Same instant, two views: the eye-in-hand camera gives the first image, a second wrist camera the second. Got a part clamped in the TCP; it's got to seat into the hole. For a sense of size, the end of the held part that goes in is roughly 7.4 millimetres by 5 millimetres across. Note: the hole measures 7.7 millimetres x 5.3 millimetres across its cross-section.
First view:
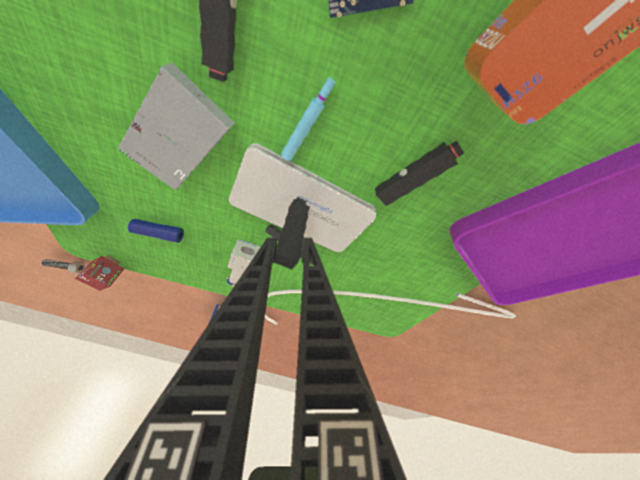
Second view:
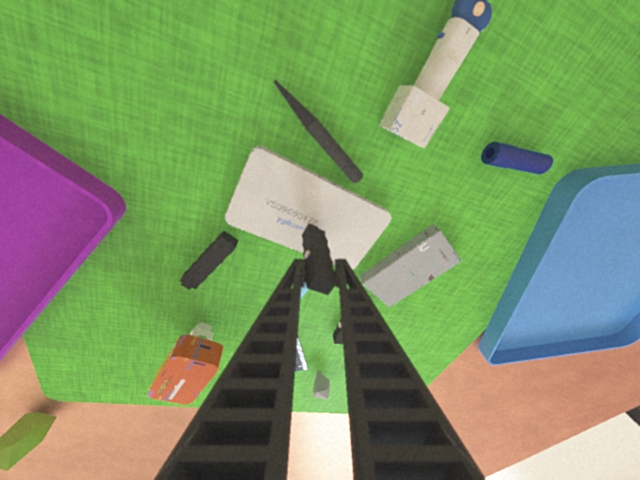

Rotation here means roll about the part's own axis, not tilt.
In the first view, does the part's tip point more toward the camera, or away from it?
away
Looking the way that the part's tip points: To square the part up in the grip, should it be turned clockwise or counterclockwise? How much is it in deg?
counterclockwise, 29 degrees
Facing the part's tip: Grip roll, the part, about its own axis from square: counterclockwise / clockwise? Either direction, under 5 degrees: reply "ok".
counterclockwise
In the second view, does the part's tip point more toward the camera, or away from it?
away
